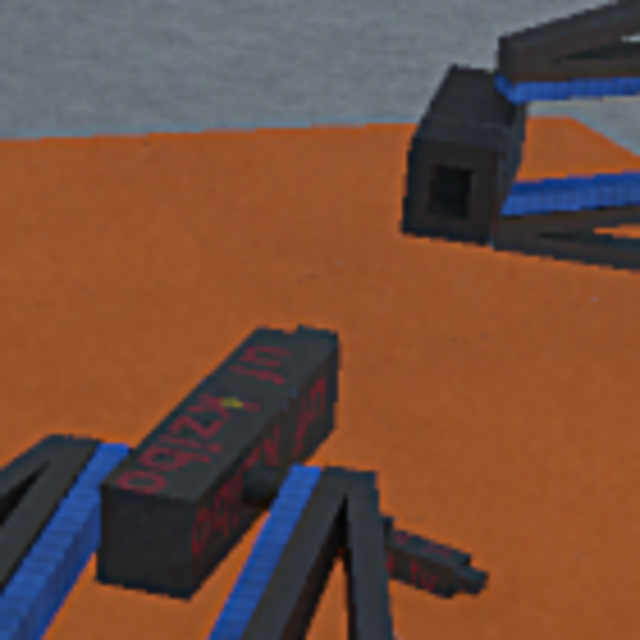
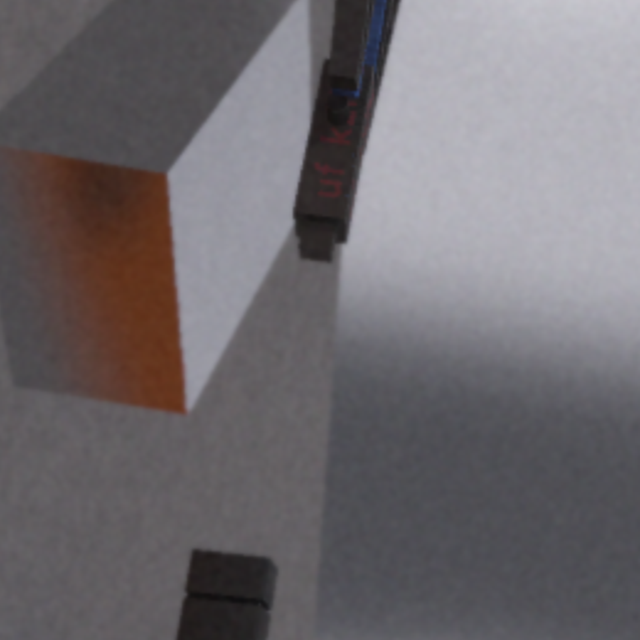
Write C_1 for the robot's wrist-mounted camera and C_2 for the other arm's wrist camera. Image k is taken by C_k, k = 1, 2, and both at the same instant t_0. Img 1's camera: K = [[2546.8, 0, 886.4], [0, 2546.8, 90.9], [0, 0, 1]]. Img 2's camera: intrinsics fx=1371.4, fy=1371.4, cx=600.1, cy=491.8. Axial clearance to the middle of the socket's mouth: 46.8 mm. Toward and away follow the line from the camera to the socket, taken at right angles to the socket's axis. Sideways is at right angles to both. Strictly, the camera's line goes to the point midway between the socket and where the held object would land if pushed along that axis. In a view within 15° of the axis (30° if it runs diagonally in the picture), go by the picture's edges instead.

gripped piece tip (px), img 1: (318, 354)
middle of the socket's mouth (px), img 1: (449, 192)
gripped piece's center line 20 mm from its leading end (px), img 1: (219, 461)
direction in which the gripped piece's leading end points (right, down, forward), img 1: [0.15, -0.29, 0.95]
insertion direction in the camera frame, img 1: [0.00, -0.31, 0.95]
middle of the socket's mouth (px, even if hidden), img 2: (236, 559)
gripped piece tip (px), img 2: (314, 255)
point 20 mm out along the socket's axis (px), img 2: (259, 419)
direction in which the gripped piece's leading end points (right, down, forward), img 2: [-0.08, 0.92, -0.39]
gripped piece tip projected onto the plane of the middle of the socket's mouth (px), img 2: (263, 566)
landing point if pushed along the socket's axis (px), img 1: (420, 156)

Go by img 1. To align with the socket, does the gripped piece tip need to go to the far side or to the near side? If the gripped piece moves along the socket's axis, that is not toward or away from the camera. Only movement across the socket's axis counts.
far side

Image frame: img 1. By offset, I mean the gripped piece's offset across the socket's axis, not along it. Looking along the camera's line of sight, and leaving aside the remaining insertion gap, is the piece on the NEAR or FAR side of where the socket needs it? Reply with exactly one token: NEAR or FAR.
NEAR

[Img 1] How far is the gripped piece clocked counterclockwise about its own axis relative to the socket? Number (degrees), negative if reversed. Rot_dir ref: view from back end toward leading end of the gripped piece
1.3

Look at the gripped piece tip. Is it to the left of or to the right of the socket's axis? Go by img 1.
left

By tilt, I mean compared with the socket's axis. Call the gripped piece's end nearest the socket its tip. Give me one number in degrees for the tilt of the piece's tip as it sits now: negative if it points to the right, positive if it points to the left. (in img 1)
-8.0°

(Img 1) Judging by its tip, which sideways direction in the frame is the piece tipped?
Right

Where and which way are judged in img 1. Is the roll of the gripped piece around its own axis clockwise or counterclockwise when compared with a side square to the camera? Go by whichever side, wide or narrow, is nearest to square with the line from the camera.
counterclockwise

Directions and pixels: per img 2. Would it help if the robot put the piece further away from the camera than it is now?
No

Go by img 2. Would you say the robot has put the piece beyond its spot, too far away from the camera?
Yes

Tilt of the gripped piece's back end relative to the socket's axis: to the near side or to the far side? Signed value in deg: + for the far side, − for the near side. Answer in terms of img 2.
8.3
